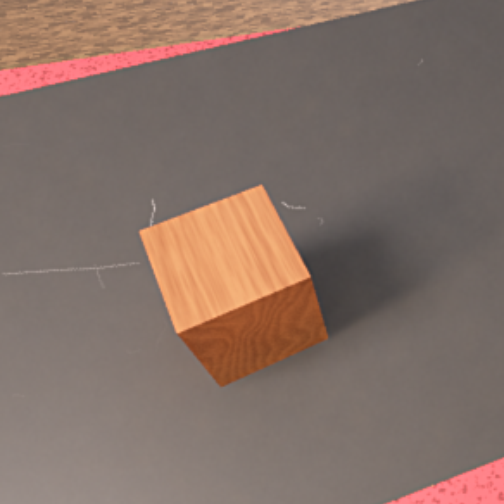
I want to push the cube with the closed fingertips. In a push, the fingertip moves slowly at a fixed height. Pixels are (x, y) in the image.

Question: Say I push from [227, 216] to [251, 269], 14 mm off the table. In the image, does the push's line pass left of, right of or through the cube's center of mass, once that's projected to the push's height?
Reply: Right of it

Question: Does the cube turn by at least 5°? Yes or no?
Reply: Yes
